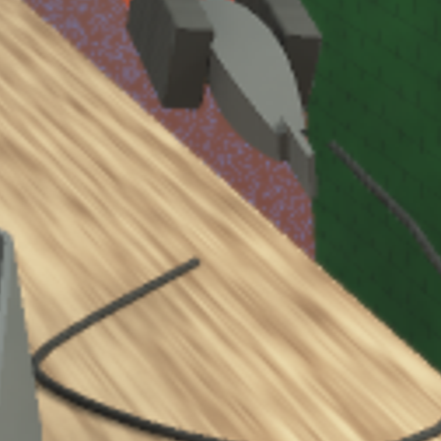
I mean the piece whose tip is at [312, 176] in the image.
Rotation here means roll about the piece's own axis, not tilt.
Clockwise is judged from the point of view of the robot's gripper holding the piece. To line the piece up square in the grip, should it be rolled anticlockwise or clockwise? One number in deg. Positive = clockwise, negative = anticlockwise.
-15.2
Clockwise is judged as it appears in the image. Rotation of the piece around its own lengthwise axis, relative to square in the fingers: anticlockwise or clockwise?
anticlockwise
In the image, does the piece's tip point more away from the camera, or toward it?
toward
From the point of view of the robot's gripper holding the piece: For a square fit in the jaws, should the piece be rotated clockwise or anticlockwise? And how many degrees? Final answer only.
anticlockwise, 15.2°
